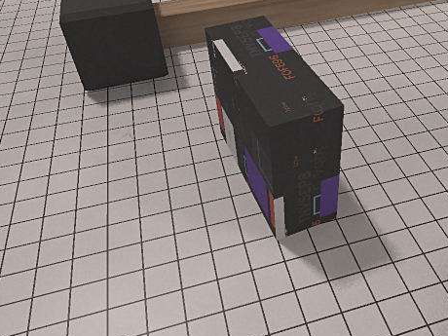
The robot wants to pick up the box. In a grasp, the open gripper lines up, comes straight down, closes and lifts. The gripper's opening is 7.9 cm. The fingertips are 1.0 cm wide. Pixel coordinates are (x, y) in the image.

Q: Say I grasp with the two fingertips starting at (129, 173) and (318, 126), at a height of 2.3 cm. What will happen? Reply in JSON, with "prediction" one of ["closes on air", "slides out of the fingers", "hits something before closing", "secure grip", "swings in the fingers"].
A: {"prediction": "secure grip"}
